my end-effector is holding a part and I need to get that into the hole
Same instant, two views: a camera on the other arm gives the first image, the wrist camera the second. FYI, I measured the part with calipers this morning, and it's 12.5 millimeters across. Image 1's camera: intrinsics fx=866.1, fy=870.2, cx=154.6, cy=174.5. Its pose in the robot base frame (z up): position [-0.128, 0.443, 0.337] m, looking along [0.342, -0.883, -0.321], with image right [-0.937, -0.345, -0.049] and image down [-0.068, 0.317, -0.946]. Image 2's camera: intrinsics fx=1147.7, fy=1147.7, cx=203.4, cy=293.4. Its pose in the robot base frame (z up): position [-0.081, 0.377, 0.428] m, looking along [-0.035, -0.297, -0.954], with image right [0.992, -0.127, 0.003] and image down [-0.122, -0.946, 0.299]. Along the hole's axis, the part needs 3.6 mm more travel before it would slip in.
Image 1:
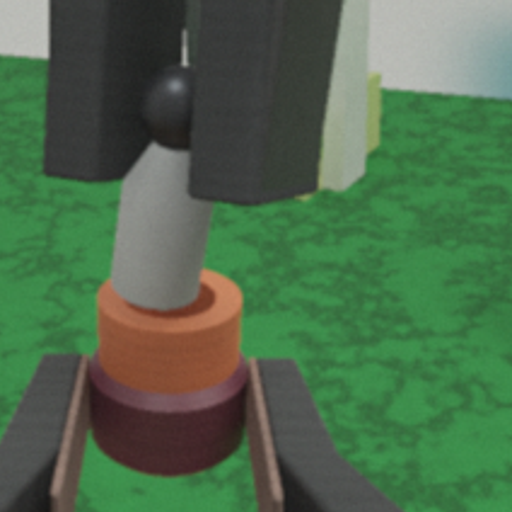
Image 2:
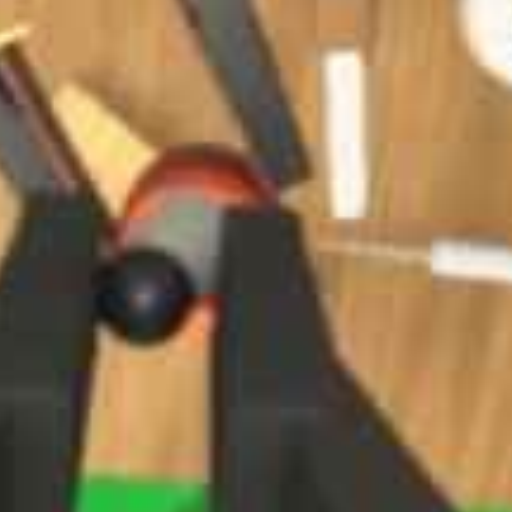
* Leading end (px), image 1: (154, 287)
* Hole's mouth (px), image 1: (169, 295)
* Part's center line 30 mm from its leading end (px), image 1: (184, 83)
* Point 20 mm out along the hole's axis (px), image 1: (171, 166)
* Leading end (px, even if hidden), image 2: (193, 233)
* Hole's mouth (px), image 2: (195, 262)
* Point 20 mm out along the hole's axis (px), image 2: (185, 311)
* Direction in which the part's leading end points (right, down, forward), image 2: [0.19, -0.31, 0.93]
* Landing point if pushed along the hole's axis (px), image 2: (194, 226)
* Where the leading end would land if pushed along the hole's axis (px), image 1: (154, 310)
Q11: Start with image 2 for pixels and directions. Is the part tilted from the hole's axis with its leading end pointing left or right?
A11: Right
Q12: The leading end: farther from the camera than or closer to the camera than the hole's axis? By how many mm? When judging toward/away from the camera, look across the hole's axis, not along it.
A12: Closer, 5 mm
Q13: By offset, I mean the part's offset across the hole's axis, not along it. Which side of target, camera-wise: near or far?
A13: Near.
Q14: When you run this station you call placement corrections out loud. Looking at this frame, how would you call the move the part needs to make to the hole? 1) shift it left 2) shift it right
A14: 2
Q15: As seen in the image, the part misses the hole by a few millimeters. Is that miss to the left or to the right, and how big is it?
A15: To the left, 1 mm
